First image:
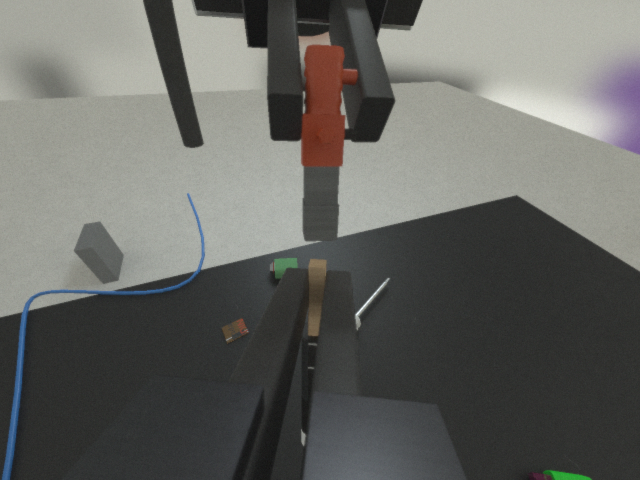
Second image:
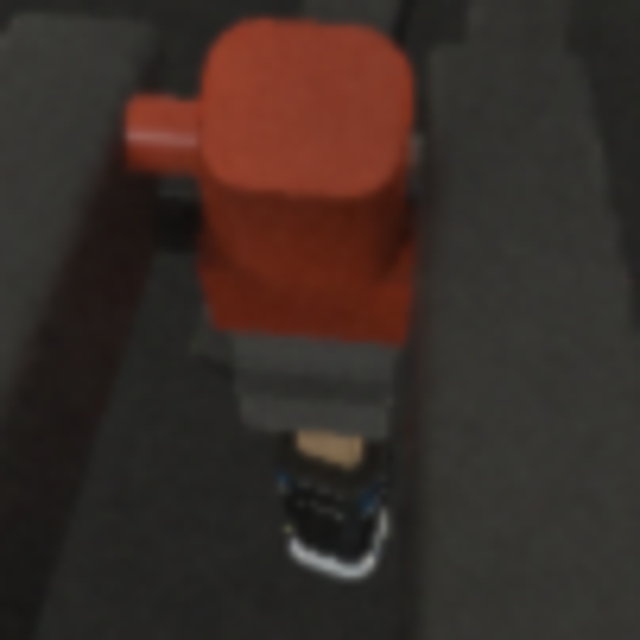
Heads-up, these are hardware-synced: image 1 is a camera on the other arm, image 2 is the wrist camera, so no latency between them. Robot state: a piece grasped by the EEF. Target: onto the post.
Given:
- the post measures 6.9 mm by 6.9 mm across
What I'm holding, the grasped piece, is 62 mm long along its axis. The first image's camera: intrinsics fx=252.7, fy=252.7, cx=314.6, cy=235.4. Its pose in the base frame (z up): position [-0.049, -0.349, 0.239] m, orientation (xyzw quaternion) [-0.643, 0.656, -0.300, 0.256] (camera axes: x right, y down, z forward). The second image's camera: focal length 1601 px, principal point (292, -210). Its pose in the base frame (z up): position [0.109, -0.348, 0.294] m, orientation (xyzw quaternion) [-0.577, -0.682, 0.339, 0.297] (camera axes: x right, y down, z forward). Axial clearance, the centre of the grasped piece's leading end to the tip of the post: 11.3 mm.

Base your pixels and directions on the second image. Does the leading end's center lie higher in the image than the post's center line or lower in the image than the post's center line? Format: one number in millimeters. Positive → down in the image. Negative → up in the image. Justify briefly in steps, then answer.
Leading end at (321, 358), post at (331, 357)
Gap along the axis ≈ 11.3 mm
Pushed straight on, it lands at (322, 386)
Its miss has a component of 28.7 px down in the image
Scale that way ≈ 10.89 px/mm
Offset = 28.7 / 10.89 = 2.6 mm
Final answer: 2.6
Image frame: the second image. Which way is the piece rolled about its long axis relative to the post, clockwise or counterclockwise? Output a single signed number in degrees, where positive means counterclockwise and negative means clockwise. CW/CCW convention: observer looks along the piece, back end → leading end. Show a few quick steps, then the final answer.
Across its leading end, its midline runs from (249, 352) to (392, 365)
Matched to the post, that would run from (253, 337) to (390, 381)
So it's rolled about 12° counterclockwise
Final answer: 12
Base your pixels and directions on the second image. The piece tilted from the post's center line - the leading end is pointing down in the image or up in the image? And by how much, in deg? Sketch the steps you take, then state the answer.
Leading end at (321, 358)
50 mm back along its center line: (308, 174)
If it were straight, that would be at (308, 174)
The difference has a component of 0.0 px down in the image
At about 15.56 px/mm, that's 0.0 / 15.56 = 0.0 mm
Its back end leans asin(0.0 / 50) = 0° that way
Final answer: 0°
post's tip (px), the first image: (317, 263)
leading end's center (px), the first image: (319, 235)
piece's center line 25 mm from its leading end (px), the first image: (320, 171)
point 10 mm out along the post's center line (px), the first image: (318, 240)
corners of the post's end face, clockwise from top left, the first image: (310, 258), (326, 259), (325, 267), (308, 266)
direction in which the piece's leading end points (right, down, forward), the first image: [-0.02, 0.93, 0.38]
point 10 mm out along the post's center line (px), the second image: (330, 331)
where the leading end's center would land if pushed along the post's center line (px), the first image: (318, 260)
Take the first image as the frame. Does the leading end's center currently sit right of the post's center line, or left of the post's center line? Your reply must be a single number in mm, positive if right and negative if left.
0.2
